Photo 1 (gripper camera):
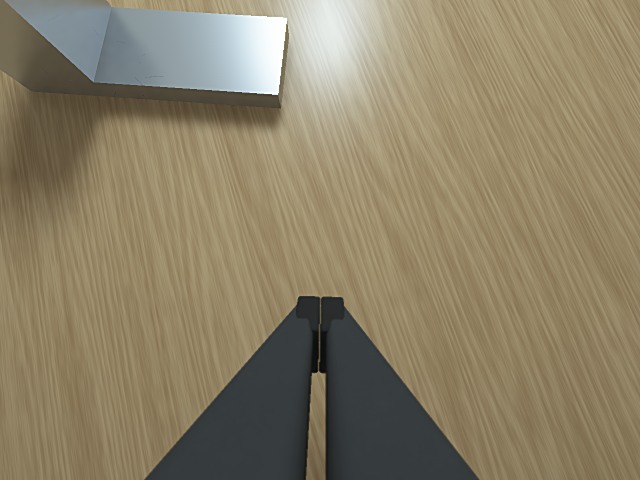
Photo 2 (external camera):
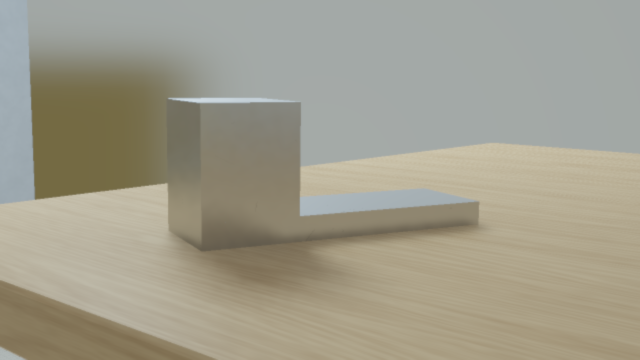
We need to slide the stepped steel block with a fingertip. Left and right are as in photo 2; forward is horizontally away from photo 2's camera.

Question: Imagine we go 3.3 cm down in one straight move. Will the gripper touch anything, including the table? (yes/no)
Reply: no
